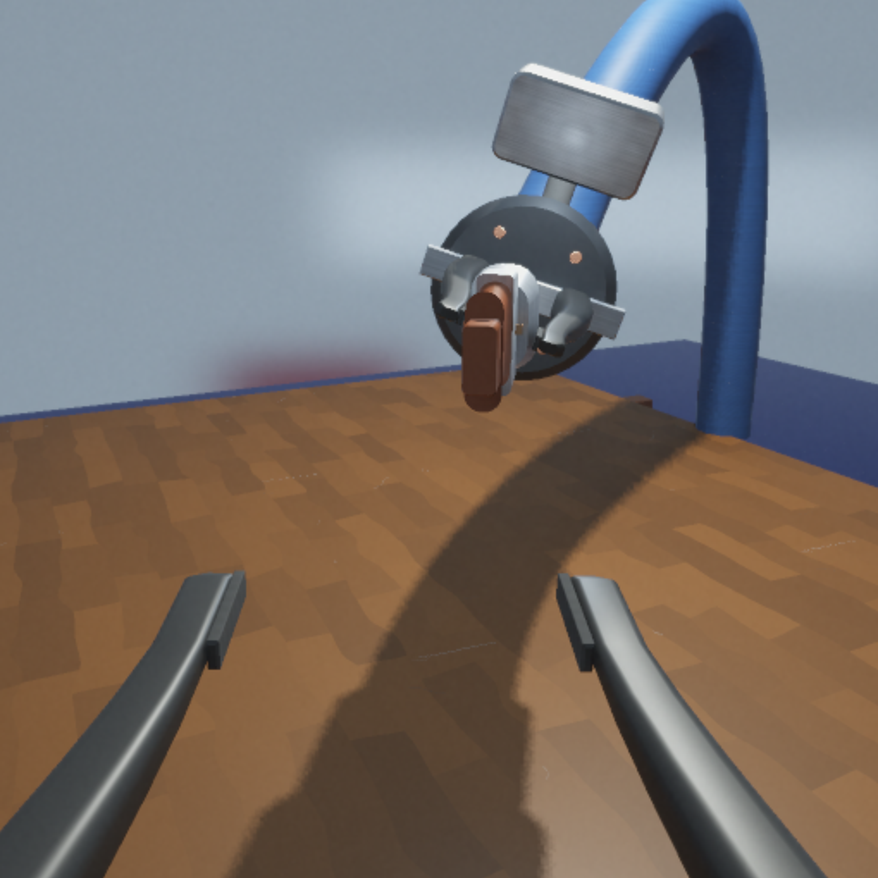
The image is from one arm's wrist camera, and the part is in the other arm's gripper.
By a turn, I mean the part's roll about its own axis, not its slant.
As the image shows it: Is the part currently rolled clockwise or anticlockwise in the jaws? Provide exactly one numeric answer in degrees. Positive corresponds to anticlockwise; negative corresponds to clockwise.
17
